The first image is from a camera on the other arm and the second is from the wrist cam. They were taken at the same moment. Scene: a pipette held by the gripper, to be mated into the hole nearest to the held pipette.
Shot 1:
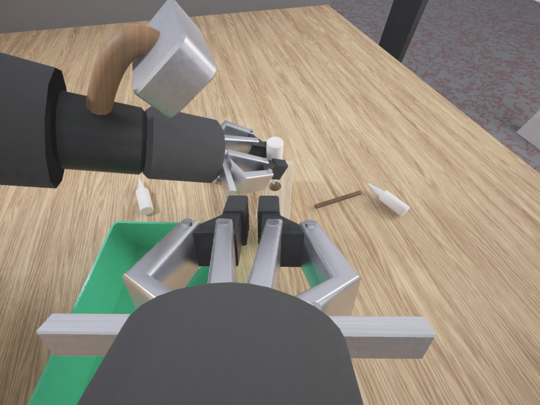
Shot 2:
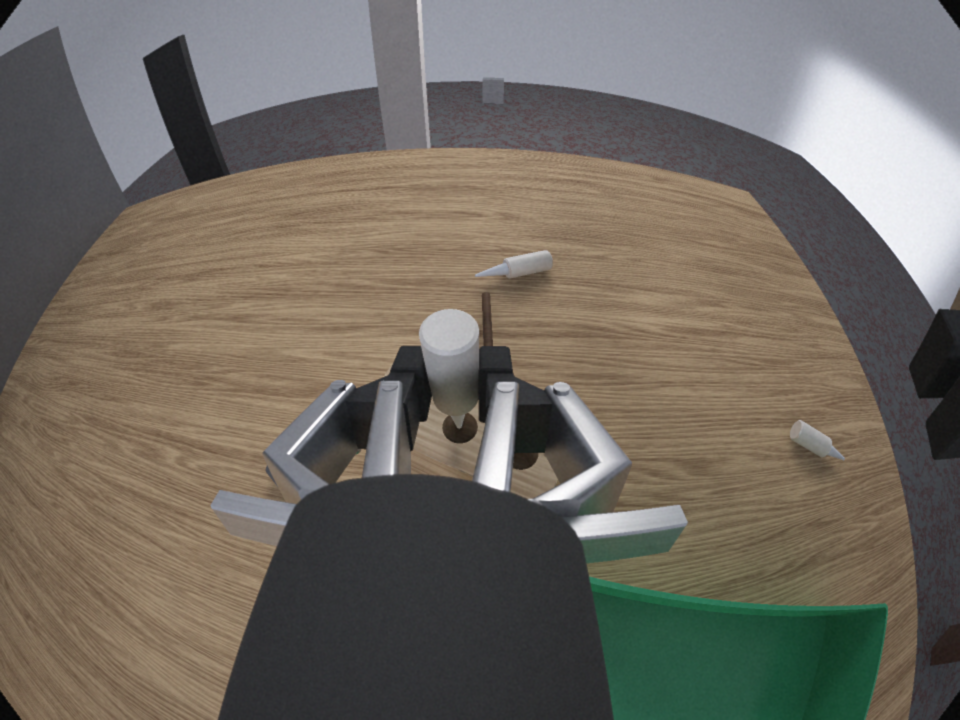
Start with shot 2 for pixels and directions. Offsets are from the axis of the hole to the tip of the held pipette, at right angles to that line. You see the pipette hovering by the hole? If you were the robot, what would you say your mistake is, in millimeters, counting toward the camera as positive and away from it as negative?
+1.7 mm
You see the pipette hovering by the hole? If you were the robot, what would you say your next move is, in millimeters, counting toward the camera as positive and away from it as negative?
-1.7 mm
